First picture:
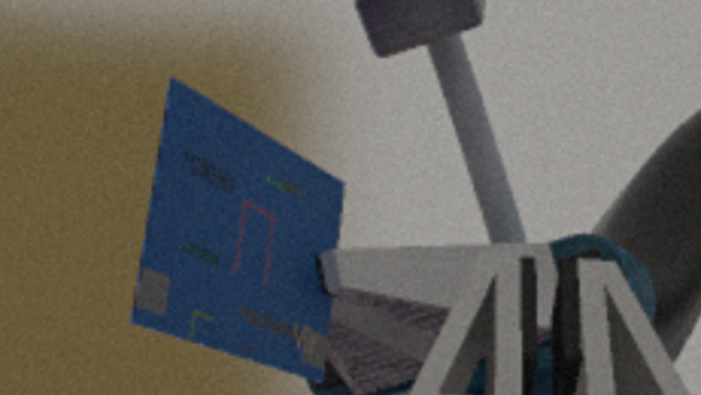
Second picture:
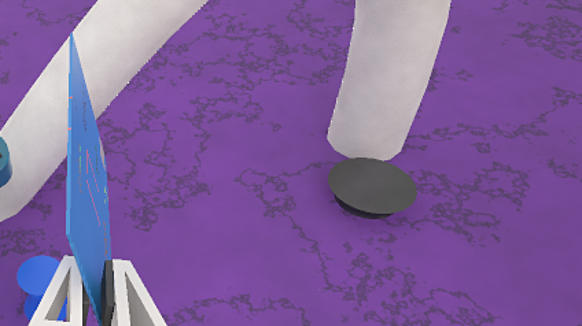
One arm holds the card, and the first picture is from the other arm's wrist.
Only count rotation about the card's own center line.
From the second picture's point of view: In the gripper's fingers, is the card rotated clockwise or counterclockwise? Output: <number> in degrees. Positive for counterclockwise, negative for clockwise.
18.0

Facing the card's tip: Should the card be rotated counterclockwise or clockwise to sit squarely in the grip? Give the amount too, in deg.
counterclockwise, 18.0°

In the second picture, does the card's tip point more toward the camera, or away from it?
away

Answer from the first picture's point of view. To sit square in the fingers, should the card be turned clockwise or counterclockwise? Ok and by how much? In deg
counterclockwise, 18.0°

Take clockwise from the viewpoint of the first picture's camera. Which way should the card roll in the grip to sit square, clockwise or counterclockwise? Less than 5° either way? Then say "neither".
counterclockwise
